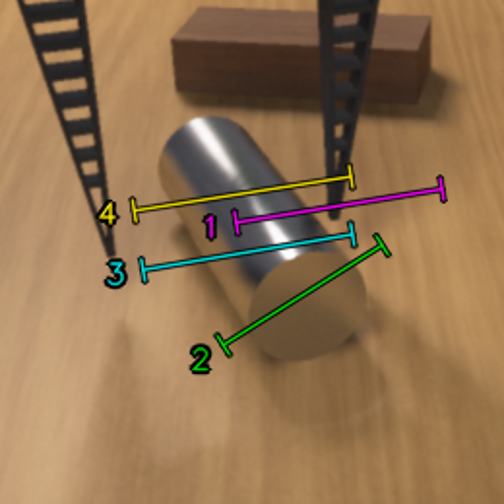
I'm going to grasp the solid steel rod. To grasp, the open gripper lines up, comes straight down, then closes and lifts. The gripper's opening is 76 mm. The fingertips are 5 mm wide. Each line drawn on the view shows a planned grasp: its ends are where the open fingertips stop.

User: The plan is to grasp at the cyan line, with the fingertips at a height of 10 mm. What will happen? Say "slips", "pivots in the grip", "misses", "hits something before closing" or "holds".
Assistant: holds
